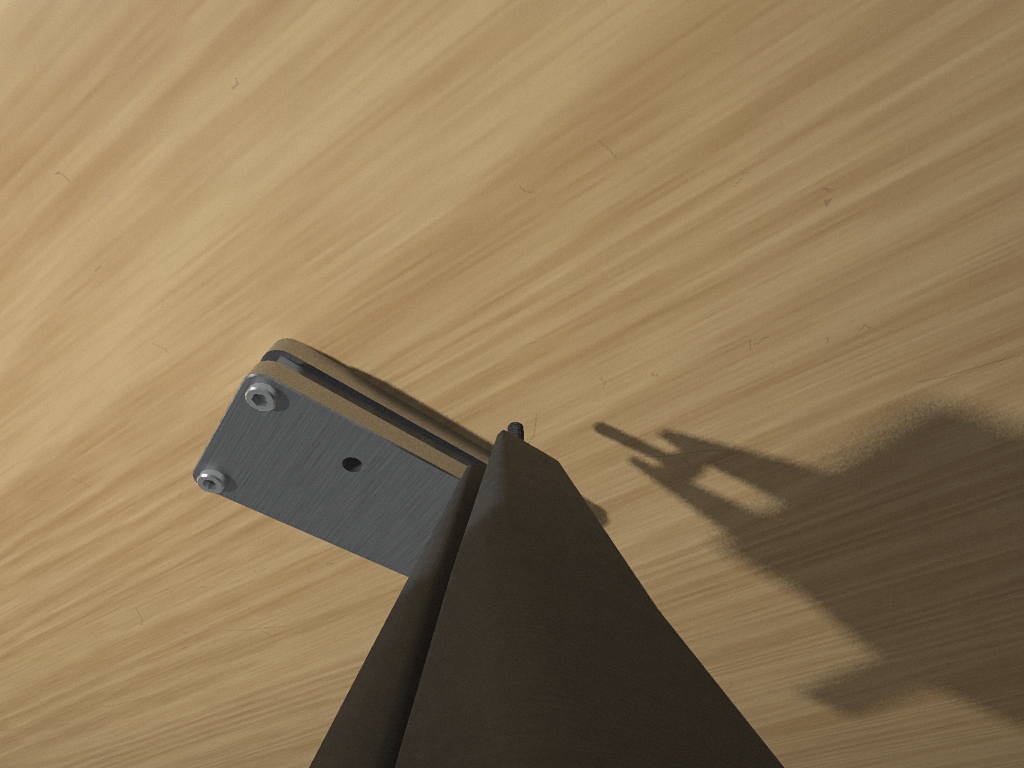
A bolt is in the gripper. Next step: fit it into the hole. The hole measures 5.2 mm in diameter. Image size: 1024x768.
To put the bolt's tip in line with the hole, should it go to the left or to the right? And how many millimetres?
left, 37.5 mm
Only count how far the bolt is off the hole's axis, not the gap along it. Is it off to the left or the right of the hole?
right
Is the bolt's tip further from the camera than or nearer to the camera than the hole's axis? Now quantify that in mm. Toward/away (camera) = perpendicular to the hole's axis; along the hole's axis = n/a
nearer, 22.2 mm
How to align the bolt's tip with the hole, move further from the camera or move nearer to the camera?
further
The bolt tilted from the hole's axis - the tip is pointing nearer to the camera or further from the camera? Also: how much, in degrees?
0°
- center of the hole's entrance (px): (352, 464)
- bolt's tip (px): (515, 427)
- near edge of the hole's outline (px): (353, 457)
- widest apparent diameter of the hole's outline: 21 px
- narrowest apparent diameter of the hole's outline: 14 px
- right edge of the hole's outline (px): (362, 466)
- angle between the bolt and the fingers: 0°
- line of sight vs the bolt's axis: 39°
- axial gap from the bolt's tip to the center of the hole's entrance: 0.2 mm
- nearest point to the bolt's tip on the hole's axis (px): (352, 465)
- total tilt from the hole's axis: 0°
